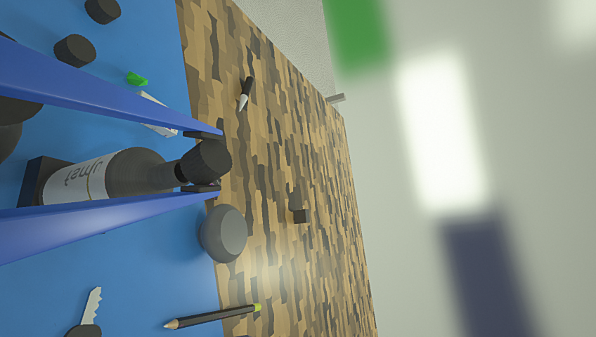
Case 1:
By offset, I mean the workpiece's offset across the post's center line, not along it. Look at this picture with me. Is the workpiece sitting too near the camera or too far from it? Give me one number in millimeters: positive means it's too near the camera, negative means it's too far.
-2 mm
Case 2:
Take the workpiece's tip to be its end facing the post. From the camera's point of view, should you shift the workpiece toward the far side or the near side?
The near side
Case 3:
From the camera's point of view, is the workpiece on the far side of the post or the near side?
The far side
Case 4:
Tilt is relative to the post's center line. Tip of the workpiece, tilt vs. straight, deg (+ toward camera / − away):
-5°
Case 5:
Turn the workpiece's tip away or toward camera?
toward
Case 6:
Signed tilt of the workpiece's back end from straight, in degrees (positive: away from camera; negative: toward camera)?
-5°
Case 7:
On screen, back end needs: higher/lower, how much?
Lower, 16°
